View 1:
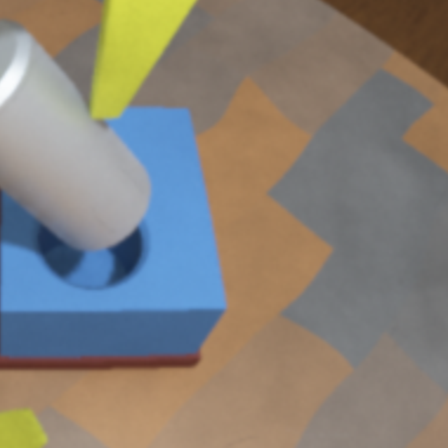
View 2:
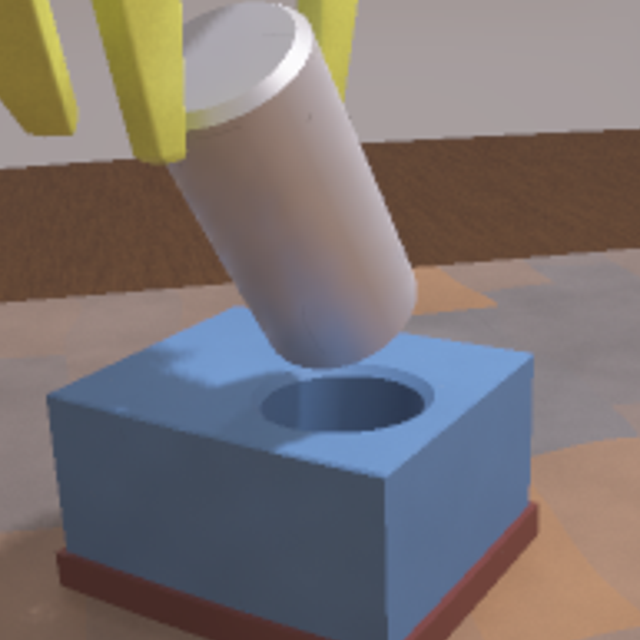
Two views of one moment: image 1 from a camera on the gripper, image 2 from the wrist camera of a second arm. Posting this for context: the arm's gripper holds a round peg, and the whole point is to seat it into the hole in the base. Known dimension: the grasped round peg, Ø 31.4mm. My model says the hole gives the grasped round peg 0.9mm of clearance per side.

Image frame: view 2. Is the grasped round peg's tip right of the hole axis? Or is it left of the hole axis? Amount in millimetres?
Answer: right, 1 mm
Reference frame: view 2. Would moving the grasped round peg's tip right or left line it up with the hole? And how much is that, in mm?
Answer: left, 1 mm
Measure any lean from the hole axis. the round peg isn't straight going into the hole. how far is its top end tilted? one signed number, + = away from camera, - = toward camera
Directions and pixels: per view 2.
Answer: -30.9°
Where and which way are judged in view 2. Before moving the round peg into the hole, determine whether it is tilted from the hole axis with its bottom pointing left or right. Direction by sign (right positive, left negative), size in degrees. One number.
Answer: 17.1
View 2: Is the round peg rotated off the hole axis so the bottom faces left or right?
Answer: right
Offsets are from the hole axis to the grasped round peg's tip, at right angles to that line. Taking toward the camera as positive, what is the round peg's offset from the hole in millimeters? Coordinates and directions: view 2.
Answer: -2 mm
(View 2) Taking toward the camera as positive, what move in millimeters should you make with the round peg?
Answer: 2 mm
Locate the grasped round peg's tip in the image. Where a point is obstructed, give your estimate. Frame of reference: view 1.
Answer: [104, 204]
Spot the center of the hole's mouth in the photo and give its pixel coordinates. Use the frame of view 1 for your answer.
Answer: [91, 236]
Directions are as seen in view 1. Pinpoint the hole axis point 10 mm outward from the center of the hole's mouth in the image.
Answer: [95, 219]
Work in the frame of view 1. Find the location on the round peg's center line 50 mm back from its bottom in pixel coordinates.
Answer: [6, 106]
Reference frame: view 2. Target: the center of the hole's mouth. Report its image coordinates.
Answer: [342, 395]
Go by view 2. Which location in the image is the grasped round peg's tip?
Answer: [342, 311]
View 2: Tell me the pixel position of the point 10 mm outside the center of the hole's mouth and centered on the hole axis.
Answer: [340, 348]
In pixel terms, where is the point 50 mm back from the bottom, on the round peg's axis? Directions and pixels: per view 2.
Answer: [250, 125]
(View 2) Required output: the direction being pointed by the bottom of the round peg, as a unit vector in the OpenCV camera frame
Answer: [0.29, 0.66, 0.70]
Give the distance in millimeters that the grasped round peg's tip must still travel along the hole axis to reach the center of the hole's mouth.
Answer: 17 mm
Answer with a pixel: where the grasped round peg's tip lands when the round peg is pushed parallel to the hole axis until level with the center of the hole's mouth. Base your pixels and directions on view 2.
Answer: [345, 392]
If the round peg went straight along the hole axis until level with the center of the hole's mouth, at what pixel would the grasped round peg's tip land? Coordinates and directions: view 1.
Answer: [97, 235]
